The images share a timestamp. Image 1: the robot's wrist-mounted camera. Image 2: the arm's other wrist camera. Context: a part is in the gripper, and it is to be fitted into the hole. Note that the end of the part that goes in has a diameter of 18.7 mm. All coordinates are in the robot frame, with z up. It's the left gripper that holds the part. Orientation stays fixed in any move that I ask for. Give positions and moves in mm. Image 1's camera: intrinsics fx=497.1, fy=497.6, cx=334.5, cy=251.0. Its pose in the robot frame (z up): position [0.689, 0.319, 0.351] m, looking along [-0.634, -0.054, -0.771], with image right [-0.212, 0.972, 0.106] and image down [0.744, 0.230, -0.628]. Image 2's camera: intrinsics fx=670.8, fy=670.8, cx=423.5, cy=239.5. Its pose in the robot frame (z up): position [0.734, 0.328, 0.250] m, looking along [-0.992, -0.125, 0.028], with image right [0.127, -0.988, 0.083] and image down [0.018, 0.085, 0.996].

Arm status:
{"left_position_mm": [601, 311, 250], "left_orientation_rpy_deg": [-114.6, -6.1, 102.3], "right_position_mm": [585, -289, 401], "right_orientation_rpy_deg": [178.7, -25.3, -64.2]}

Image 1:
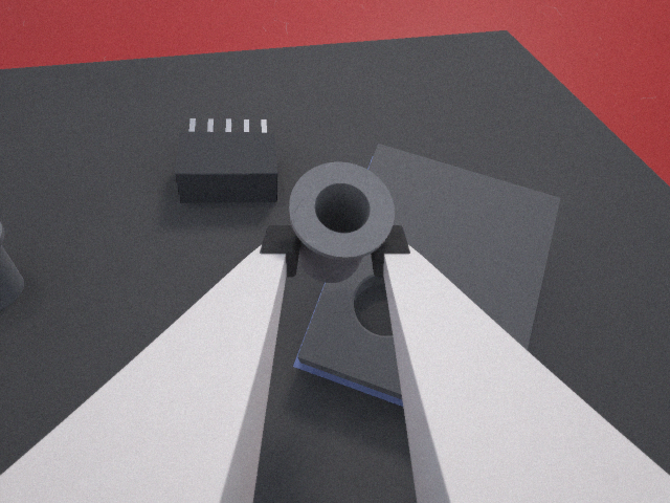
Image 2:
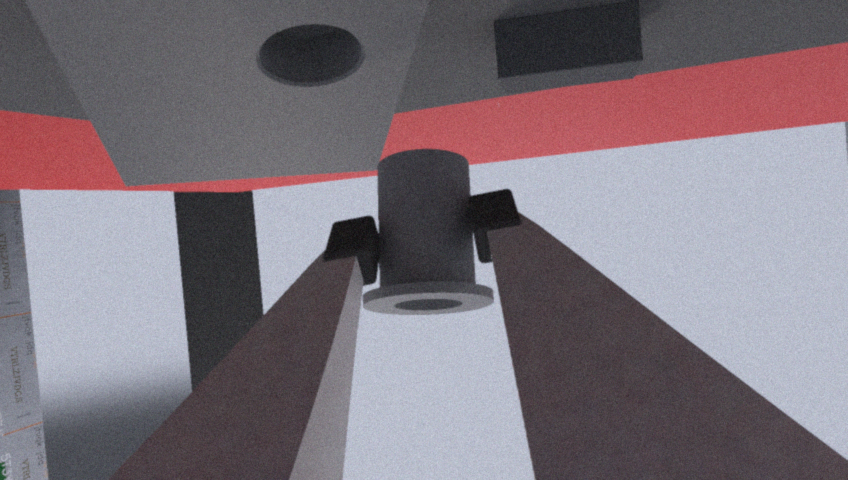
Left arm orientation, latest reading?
[-114.6, -6.1, 102.3]
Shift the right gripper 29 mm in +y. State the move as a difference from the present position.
[0, 29, 0]
